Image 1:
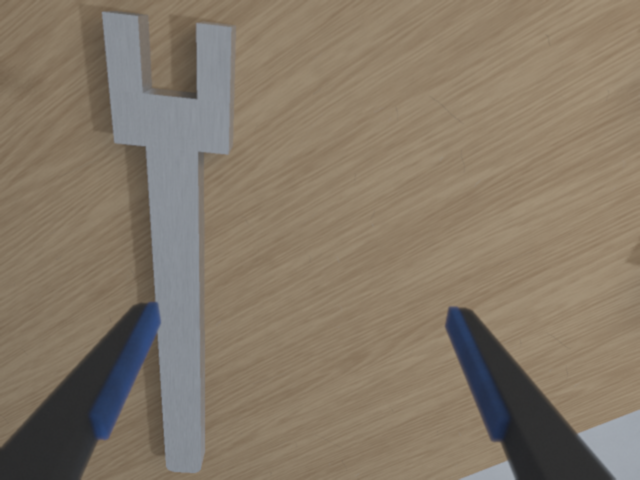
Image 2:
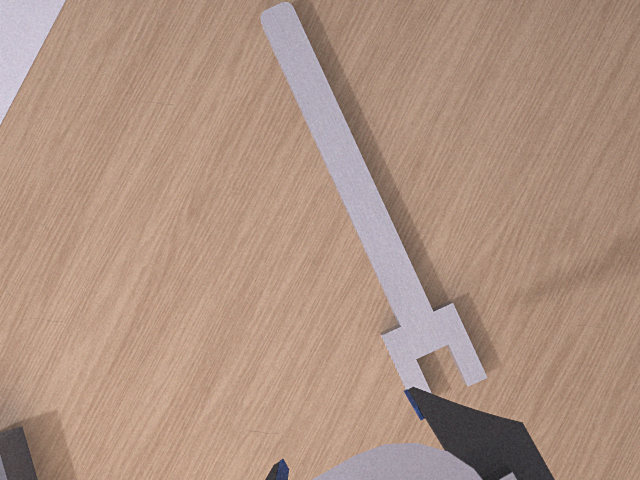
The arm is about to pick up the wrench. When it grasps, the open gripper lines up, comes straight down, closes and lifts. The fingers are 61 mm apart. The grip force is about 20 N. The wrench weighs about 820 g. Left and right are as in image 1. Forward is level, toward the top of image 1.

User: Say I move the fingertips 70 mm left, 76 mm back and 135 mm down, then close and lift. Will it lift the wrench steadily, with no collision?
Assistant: Yes

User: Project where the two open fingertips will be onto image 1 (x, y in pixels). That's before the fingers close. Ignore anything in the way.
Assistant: (123, 276) and (236, 278)

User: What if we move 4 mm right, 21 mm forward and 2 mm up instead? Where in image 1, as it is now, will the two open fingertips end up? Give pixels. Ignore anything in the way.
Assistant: (163, 226) and (483, 232)

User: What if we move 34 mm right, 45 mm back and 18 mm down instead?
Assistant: (320, 400) and (526, 401)
